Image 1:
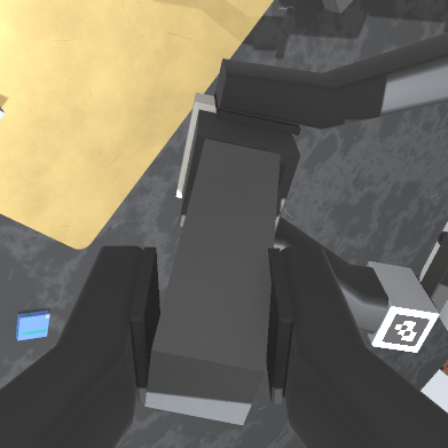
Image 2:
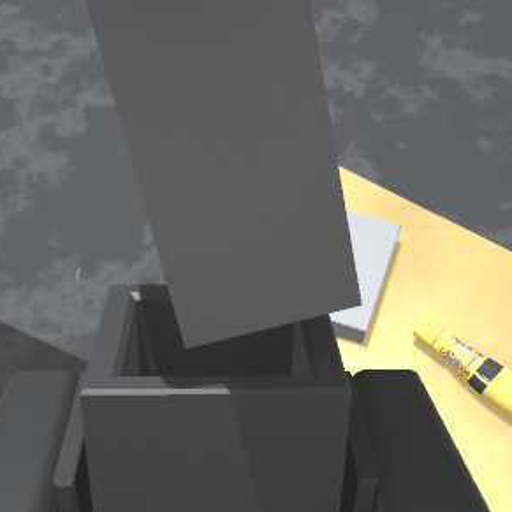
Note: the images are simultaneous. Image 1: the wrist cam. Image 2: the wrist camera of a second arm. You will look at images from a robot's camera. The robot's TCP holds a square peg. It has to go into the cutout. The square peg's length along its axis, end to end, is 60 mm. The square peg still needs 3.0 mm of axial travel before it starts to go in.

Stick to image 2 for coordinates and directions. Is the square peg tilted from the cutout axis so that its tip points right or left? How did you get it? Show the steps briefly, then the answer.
Tip at (264, 297)
20 mm back along its center line: (220, 107)
If it were straight, that would be at (270, 103)
The difference has a component of 49.8 px left
At about 10.4 px/mm, that's 49.8 / 10.4 = 4.8 mm
Its tail end leans asin(4.8 / 20) = 14° that way, so its tip points right
=> Right

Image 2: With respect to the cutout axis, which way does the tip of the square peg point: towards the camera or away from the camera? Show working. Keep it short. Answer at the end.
If it were straight, the square peg would be seen about 66° from end-on
It's seen about 70° from end-on
Its tail end leans 70 - 66 = 4° away from the camera, so its tip points towards the camera
=> Towards

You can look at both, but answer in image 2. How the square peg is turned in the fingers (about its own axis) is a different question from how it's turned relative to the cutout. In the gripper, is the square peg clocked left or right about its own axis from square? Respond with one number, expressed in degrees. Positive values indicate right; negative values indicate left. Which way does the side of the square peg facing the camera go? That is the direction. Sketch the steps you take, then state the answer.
Across its tip, its midline runs from (185, 317) to (345, 277)
Square in the fingers, that would run from (185, 321) to (342, 274)
So it's rolled about 8° left
=> -8

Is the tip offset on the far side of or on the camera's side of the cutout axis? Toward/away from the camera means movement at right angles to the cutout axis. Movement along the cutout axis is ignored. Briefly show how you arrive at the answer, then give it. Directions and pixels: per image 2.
Image 2: tip at (264, 297), cutout at (215, 330)
Image 1: tip at (235, 177), cutout at (236, 193)
Let g be the gap along the axis, d the offset away from image 2's camera, and s the offset to the right in image 2
s ≈ 5.3 mm
In image 2 it looks 3.5 mm out along the axis: 0.9 g + 0.44 d - 0.01 s = 3.5
In image 1 it looks 0.1 mm across the axis (right is positive): -0.94 d + 0.35 s = 0.1
Solving: g = 3.0 mm, d = 1.9 mm
=> Far side
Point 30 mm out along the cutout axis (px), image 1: (242, 254)
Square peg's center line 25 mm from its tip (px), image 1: (224, 246)
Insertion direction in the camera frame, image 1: [0.00, -0.56, 0.83]
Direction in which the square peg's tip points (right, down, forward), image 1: [0.13, -0.72, 0.69]
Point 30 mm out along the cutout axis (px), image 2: (214, 24)
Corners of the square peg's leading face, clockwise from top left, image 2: (184, 291), (331, 254), (362, 305), (185, 348)
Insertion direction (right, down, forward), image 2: [0.00, 0.84, 0.54]
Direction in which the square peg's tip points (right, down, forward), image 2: [0.24, 0.86, 0.46]
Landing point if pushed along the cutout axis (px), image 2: (263, 323)
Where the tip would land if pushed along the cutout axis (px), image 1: (235, 172)

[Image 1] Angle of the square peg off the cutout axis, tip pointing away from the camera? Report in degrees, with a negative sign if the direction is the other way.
-12

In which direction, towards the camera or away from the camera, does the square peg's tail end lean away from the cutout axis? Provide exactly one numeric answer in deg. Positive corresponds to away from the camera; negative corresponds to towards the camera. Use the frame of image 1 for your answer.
+12

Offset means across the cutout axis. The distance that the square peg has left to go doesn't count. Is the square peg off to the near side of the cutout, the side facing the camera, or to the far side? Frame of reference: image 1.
near

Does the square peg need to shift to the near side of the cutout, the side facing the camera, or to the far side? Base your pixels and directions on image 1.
far
